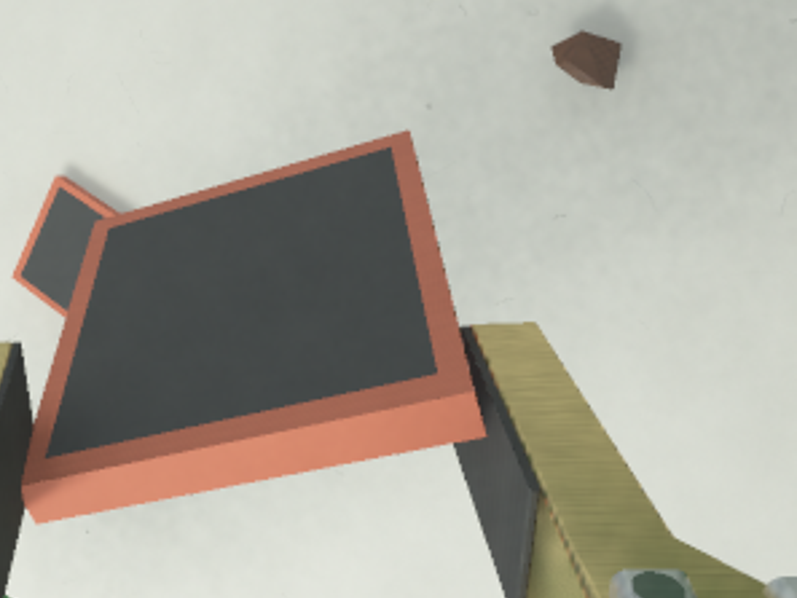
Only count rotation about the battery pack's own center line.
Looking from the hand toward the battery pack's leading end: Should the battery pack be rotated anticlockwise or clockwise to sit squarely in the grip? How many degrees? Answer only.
clockwise, 16.4 deg

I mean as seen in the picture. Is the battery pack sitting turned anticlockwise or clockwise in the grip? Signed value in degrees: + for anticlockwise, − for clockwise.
16.4

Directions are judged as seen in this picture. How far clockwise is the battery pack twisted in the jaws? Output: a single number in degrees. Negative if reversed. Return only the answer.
-16.4

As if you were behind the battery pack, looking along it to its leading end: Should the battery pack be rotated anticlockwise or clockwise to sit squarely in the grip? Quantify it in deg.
clockwise, 16.4 deg

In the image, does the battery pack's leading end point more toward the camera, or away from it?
away
